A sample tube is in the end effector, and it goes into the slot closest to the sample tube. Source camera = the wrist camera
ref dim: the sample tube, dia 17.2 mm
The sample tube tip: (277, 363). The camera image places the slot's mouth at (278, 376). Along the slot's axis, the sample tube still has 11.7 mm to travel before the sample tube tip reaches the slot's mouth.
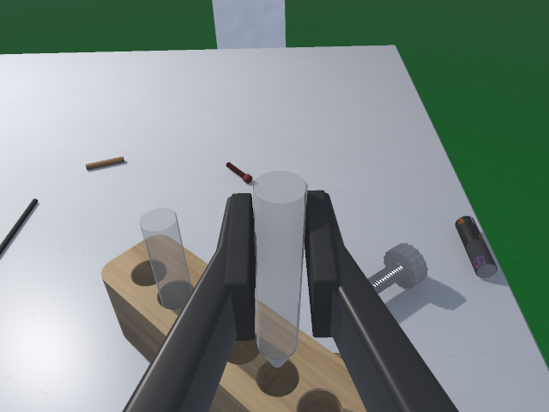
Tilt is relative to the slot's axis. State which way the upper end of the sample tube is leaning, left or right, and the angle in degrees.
Right, 2.4 degrees

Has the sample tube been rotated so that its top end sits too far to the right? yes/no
yes

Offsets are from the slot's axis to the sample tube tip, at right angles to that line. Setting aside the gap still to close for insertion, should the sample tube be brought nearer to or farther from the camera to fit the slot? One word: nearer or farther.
farther

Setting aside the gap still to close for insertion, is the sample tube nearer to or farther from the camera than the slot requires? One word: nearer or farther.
nearer

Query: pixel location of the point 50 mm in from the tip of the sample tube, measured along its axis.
(278, 286)

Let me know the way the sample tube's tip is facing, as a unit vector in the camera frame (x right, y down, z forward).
[-0.01, 0.78, 0.62]

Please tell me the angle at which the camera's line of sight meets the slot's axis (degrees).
31.8°

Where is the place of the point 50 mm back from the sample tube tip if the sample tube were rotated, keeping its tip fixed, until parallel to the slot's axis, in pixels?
(273, 286)

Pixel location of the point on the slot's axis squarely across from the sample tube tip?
(277, 361)

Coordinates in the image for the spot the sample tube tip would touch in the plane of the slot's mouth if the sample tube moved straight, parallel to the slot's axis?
(278, 378)
